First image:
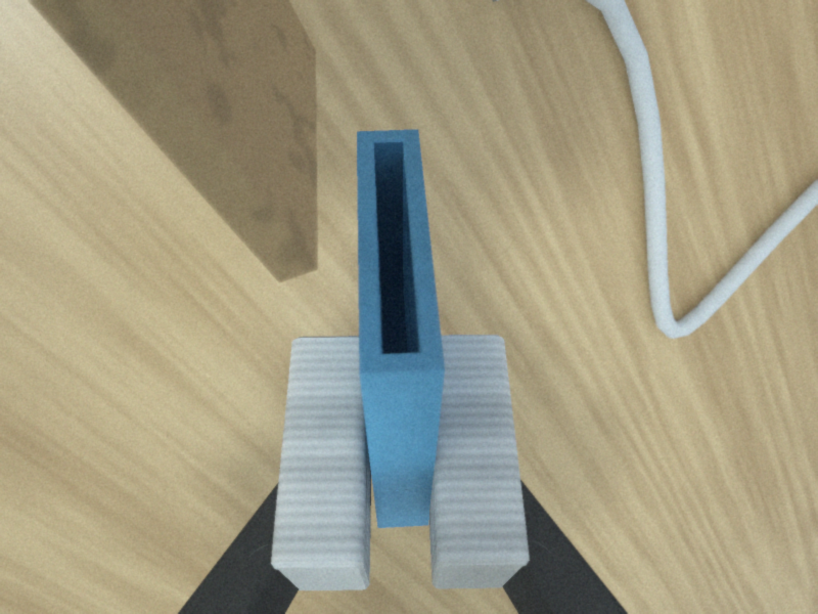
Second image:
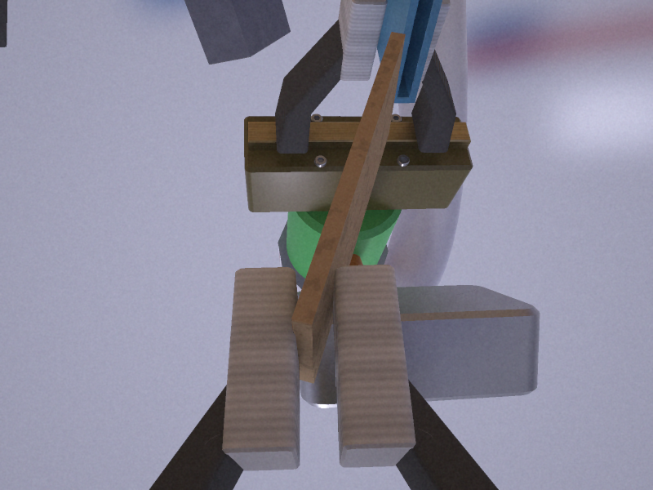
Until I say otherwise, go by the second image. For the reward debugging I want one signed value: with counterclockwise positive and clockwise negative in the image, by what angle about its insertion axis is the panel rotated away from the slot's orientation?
2.4°

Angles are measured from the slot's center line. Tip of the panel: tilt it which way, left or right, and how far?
19.3° to the left

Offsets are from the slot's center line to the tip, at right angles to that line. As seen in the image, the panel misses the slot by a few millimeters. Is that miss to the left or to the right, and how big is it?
To the left, 7.8 mm

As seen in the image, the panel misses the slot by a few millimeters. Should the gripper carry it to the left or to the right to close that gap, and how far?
To the right, 7.8 mm

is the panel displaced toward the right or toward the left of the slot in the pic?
toward the left

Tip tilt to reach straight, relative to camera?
8.1° toward the camera.
